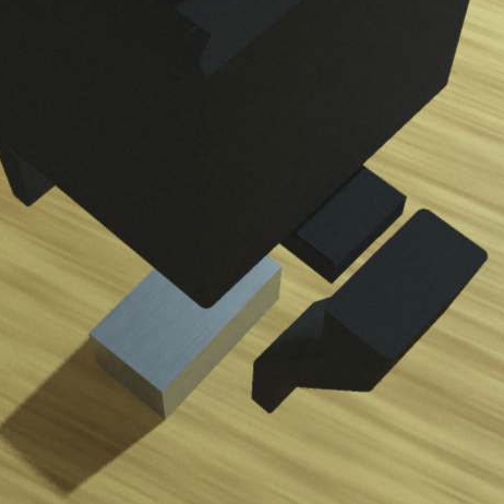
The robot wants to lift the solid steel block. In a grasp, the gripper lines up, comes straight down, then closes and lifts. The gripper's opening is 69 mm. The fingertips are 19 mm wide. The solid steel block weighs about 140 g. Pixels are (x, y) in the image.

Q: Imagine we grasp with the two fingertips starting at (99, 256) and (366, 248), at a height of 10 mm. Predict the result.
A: It slips out as the fingers close.
